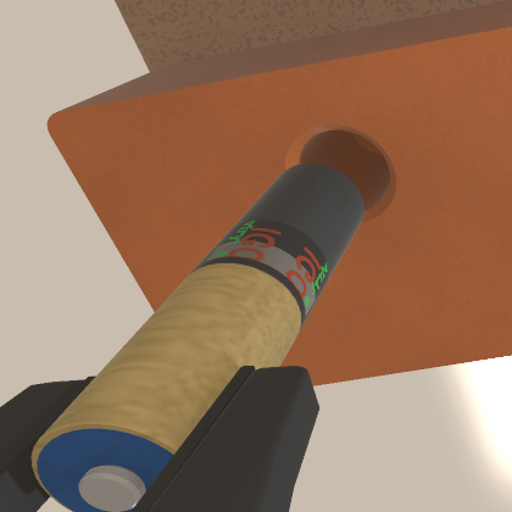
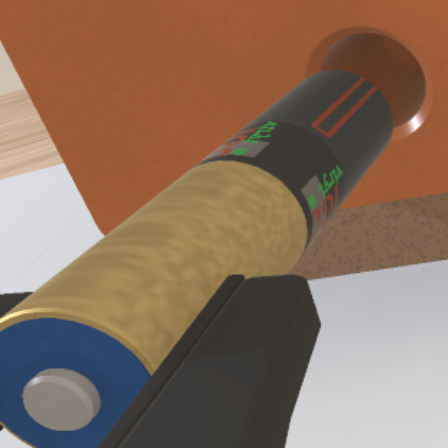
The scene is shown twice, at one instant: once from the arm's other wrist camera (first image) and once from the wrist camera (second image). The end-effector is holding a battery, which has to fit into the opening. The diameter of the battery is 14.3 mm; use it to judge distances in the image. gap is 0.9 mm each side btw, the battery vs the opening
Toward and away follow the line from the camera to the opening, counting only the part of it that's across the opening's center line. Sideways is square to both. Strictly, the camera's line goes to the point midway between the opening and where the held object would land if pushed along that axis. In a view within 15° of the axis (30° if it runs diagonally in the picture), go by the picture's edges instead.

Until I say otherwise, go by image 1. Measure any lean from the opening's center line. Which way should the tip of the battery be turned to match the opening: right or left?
Right

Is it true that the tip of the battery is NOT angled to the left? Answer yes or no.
no

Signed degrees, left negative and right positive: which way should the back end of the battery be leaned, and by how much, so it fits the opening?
-2.0°
